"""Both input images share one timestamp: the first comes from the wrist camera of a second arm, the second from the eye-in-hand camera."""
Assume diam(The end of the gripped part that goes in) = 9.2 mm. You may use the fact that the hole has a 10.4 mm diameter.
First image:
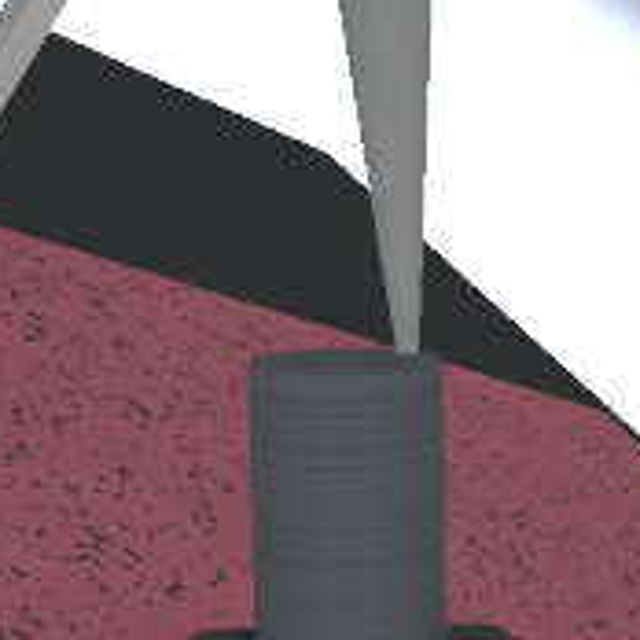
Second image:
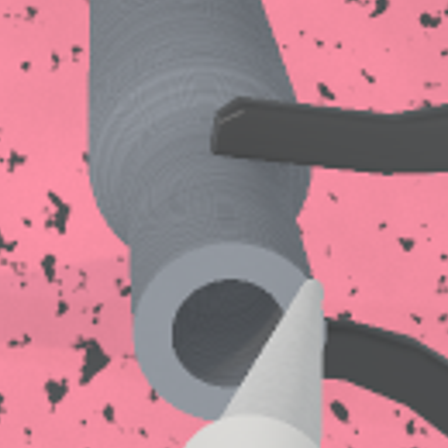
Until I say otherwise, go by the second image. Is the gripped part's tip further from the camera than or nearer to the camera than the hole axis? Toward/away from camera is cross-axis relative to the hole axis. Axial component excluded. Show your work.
The second image: leading end at (312, 288), hole at (229, 333)
The first image: leading end at (407, 353), hole at (345, 360)
Let g be the gap along the axis, d the offset away from the second image's camera, and s the offset to the right in the second image
s ≈ 8.1 mm
In the second image it looks -2.7 mm out along the axis: 0.4 g + 0.92 d - 0.05 s = -2.7
In the first image it looks 0.5 mm out along the axis: 0.99 g - 0.04 d - 0.15 s = 0.5
Solving: g = 1.6 mm, d = -3.2 mm
Answer: Nearer
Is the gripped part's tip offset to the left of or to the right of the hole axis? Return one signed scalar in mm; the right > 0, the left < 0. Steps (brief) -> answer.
Leading end at (312, 288), hole at (229, 333)
Gap along the axis ≈ 1.5 mm
Pushed straight in, it lands at (310, 282)
Its miss has a component of 91.0 px to the right
Scale that way ≈ 11.22 px/mm
Offset = 91.0 / 11.22 = 8.1 mm
Answer: 8.1
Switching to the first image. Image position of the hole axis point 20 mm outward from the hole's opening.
(341, 135)
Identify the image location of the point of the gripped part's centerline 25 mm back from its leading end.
(389, 66)
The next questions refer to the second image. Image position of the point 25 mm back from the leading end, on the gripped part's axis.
(275, 417)
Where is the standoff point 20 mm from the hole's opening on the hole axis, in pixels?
(246, 432)
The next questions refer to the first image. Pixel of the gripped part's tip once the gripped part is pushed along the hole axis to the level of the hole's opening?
(408, 371)
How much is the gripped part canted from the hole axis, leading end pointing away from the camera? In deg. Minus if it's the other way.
-13
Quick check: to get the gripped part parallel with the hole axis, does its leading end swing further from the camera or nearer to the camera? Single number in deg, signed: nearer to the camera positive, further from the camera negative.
-13
